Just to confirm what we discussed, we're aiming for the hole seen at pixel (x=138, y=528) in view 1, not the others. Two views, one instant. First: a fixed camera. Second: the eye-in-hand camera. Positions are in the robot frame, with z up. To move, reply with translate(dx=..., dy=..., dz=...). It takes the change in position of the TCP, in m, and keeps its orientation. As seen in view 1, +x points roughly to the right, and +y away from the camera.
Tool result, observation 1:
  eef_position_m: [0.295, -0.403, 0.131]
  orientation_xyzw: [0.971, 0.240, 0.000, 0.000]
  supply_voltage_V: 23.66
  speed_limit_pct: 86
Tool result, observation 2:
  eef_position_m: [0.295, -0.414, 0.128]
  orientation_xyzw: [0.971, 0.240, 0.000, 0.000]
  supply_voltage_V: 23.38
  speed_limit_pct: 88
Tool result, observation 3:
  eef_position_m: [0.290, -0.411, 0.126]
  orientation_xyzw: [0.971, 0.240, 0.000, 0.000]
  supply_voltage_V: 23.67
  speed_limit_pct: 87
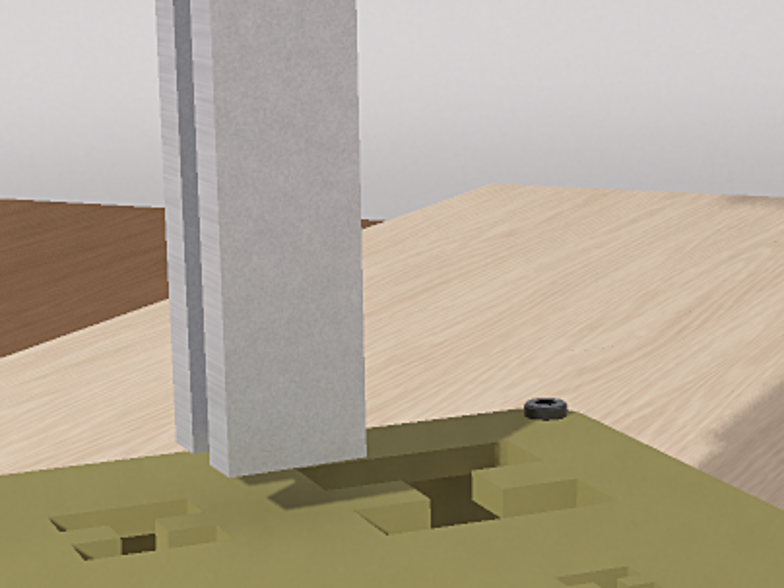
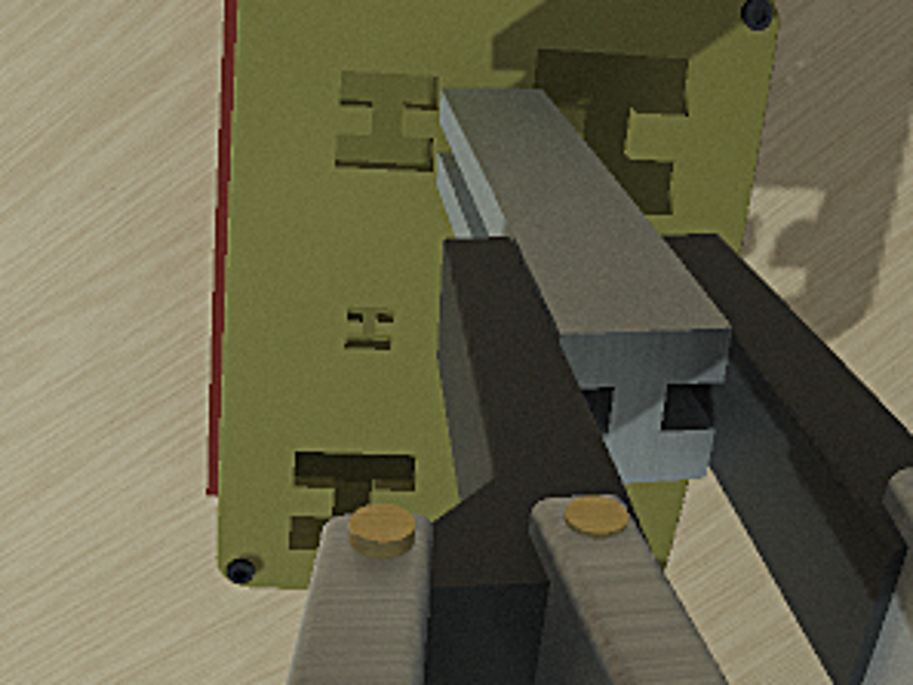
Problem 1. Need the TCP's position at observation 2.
[0.295, -0.414, 0.128]

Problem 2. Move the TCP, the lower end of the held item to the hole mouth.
translate(dx=-0.016, dy=-0.008, dz=-0.008)
